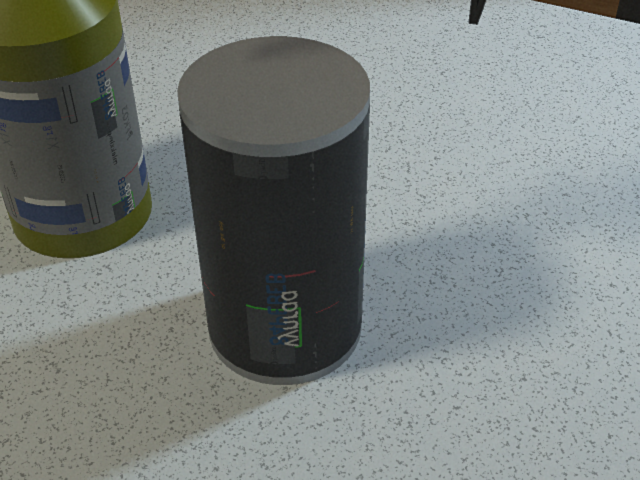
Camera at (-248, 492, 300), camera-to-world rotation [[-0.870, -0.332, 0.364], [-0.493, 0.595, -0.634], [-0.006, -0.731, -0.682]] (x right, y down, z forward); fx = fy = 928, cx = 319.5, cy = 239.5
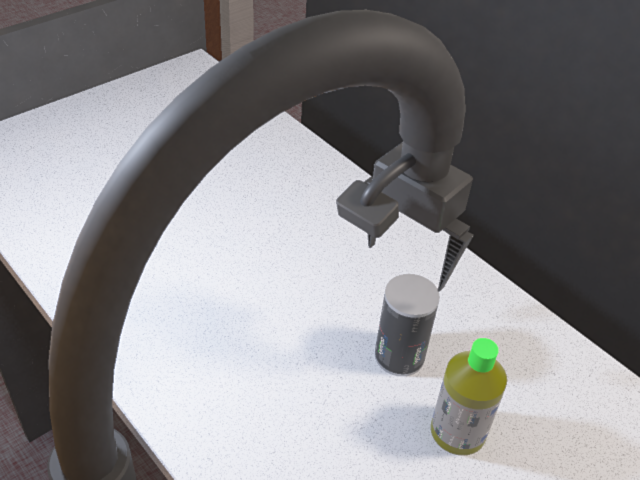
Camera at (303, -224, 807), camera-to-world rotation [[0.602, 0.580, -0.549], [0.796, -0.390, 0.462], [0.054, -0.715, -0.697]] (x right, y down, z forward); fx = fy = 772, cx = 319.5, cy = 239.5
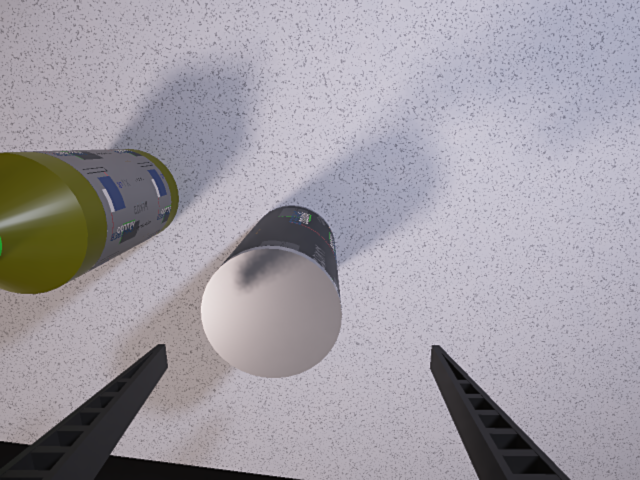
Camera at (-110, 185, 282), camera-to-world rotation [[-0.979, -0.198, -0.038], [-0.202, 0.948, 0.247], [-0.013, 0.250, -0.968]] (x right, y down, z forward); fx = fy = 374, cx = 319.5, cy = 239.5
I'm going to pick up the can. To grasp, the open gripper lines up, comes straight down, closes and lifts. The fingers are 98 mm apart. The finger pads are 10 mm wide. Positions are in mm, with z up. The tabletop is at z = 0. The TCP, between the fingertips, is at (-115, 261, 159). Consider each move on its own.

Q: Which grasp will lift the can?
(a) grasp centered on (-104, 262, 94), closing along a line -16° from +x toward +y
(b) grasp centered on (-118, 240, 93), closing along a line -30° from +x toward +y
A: (a)
